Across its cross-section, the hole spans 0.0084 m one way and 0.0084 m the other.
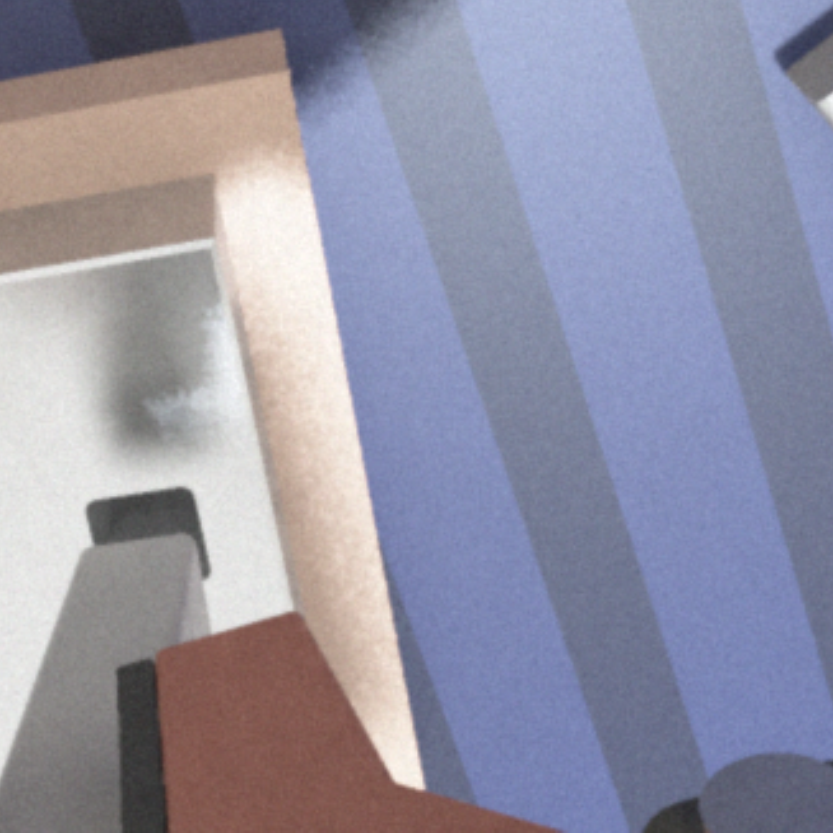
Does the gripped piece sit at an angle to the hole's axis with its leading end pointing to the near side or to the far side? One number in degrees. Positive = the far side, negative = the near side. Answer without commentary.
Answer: +16
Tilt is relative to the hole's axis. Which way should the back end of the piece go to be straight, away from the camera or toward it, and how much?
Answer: Away from the camera, 16 degrees.
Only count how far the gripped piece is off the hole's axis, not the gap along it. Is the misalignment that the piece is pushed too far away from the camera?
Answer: No
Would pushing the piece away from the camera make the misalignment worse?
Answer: No
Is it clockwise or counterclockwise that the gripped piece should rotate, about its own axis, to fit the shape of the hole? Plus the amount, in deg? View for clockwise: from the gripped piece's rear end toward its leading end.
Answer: counterclockwise, 1 degree
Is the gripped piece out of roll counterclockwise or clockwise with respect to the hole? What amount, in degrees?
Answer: clockwise, 1 degree
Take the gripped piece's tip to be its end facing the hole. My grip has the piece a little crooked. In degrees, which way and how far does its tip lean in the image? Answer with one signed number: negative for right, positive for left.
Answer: -3°
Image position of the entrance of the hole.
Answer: (148, 541)
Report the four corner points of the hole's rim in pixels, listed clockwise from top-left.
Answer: (82, 501), (192, 484), (213, 580), (105, 596)
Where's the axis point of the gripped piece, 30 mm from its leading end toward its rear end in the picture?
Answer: (100, 802)
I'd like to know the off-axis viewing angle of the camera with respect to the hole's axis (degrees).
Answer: 33 degrees
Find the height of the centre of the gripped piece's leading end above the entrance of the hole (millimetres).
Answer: 11.8 mm
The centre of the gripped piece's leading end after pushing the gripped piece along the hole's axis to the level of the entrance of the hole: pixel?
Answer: (150, 503)
